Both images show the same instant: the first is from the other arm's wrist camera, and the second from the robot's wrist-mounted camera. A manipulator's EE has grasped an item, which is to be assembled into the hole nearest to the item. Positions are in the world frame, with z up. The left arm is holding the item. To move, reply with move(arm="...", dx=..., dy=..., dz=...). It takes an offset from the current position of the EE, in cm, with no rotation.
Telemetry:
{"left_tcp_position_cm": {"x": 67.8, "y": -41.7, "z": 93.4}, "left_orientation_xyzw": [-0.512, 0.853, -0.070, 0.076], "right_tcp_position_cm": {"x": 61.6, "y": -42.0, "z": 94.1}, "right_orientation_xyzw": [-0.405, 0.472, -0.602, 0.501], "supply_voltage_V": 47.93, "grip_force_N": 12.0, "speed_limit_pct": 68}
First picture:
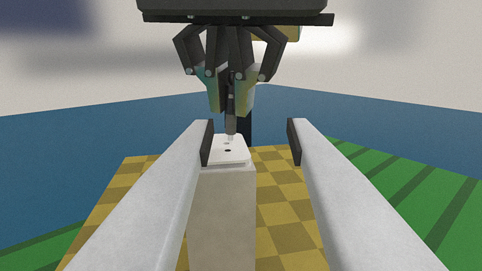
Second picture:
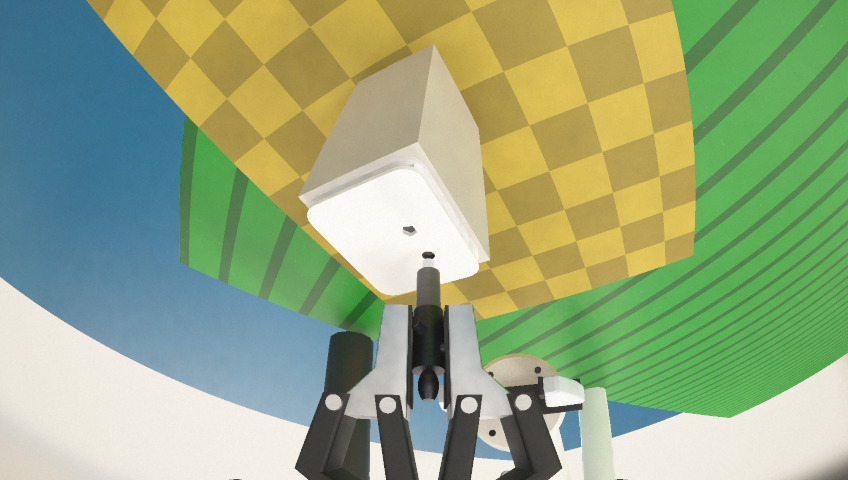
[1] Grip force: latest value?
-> 12.0 N
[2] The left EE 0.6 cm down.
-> move(arm="left", dx=0.0, dy=0.0, dz=-0.6)
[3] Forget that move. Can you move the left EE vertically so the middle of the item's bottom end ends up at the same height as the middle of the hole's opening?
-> move(arm="left", dx=0.0, dy=0.0, dz=-0.7)
